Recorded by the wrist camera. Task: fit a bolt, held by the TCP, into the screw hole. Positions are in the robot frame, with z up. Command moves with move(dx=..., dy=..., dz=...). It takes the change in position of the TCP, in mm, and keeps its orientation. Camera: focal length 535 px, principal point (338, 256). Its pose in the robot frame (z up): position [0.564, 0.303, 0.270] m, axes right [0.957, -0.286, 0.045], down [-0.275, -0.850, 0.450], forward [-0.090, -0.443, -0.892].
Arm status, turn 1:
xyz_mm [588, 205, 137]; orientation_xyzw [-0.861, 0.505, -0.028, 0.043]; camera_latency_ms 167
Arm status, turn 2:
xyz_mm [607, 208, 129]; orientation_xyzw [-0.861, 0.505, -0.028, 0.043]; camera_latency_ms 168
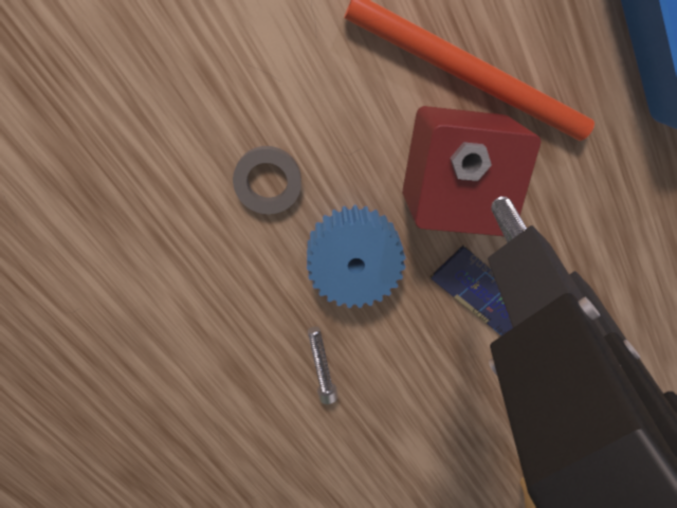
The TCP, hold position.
move(dx=0, dy=0, dz=0)
